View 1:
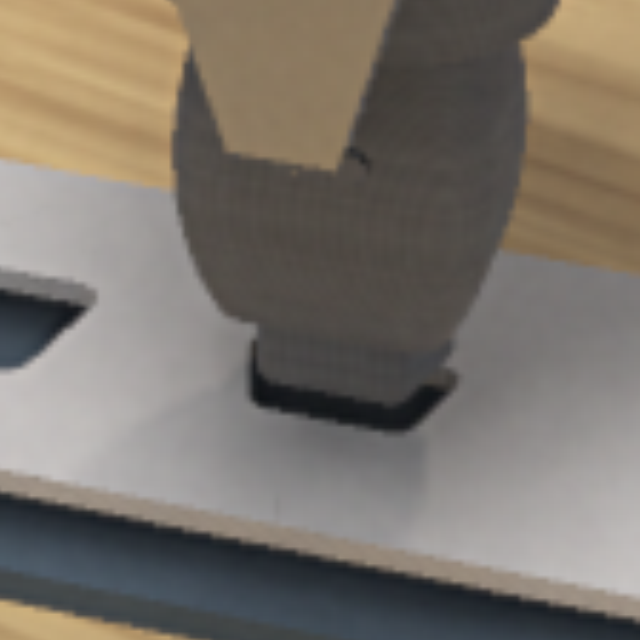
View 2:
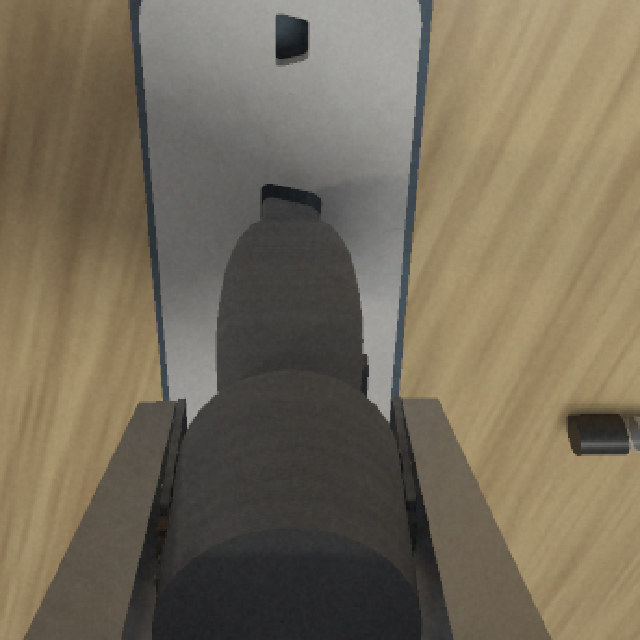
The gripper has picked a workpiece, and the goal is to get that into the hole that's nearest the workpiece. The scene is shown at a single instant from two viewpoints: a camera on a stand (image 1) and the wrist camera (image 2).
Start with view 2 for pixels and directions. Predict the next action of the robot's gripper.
It's lined up and straight, so guide it straight in.
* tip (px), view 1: [344, 363]
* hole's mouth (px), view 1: [343, 385]
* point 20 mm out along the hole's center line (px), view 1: [347, 239]
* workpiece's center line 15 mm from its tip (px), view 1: [347, 254]
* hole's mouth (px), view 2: [290, 226]
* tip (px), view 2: [290, 236]
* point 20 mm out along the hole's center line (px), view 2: [290, 295]
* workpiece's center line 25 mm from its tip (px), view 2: [289, 328]
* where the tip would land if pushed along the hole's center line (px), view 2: [290, 226]
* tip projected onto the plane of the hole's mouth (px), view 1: [343, 385]
